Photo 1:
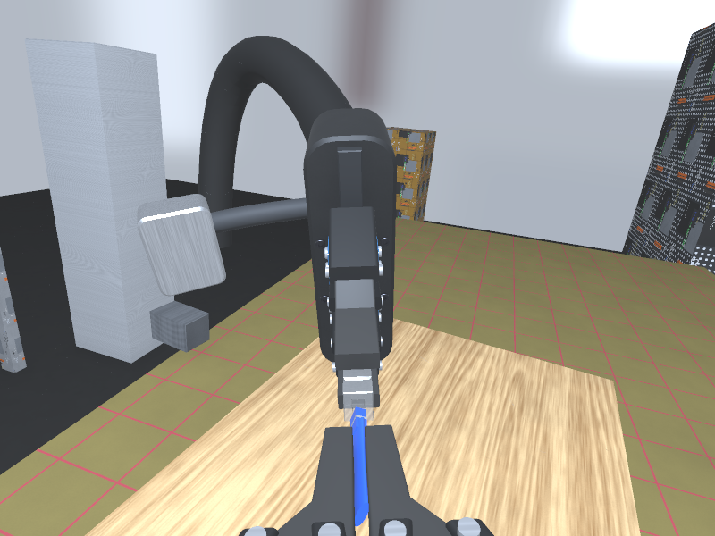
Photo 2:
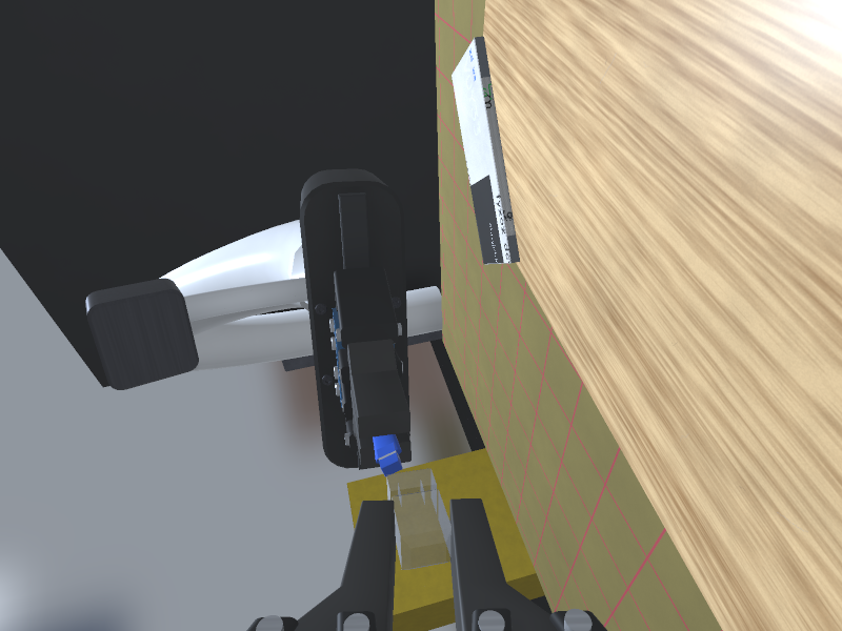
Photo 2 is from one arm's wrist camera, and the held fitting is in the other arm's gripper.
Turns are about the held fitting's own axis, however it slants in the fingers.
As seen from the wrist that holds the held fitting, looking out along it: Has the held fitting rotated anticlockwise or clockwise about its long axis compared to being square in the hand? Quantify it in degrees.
clockwise, 21°
